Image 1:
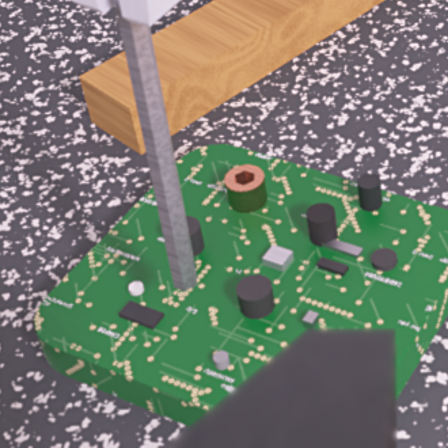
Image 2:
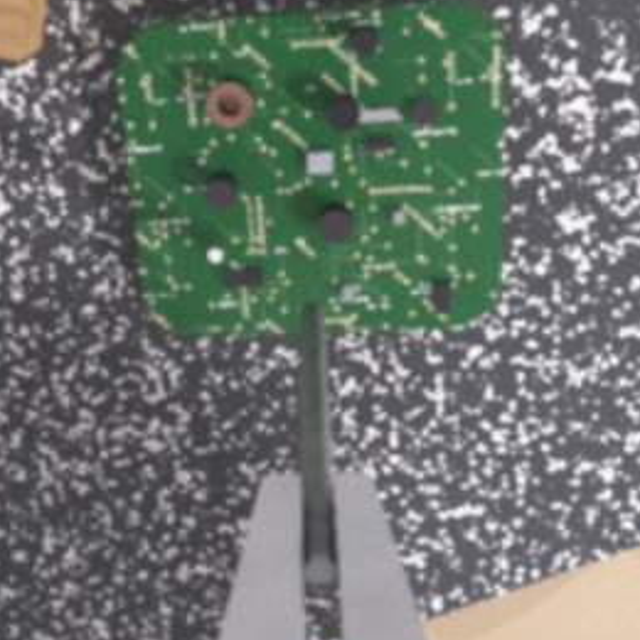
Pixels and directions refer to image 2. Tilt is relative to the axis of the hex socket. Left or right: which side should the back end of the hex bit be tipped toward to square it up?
Left

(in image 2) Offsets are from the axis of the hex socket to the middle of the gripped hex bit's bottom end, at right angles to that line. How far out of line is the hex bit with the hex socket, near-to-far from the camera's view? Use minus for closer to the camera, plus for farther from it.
+37 mm

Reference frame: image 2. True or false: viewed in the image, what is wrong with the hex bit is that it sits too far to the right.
True
